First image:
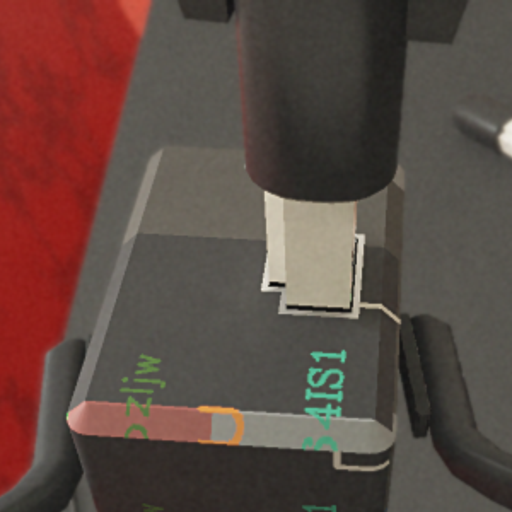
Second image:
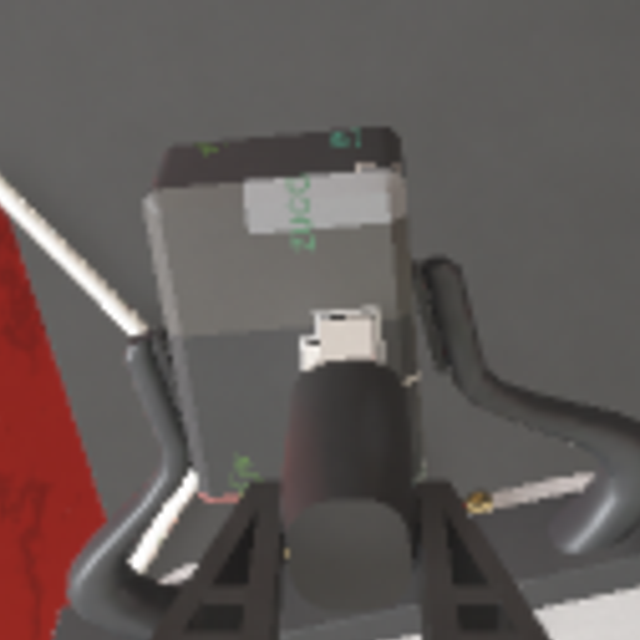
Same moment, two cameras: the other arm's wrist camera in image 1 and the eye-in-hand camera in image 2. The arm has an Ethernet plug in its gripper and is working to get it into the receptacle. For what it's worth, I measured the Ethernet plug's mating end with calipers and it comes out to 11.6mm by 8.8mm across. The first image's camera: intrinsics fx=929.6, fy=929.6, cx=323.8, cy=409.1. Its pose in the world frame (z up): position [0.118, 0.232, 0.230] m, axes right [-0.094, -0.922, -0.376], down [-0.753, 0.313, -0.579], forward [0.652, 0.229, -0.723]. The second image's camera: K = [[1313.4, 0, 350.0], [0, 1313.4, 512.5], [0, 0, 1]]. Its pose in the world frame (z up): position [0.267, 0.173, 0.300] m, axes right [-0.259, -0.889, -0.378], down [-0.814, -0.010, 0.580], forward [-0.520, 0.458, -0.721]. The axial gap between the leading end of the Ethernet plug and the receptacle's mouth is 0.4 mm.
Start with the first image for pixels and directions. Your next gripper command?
It's lined up and straight, so push it straight in.
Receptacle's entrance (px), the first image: x=323, y=272
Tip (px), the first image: x=322, y=270
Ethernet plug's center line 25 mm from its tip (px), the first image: x=323, y=56
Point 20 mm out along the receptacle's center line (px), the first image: x=325, y=110
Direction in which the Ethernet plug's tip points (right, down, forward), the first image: [-0.01, 0.63, 0.78]
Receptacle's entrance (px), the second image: x=351, y=356
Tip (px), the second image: x=350, y=358
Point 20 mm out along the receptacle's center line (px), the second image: x=351, y=435
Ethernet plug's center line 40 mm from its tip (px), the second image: x=349, y=538
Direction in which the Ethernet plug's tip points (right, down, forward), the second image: [0.00, -0.57, 0.82]
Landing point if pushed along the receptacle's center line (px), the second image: x=350, y=356
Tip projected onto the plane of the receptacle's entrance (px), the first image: x=322, y=273
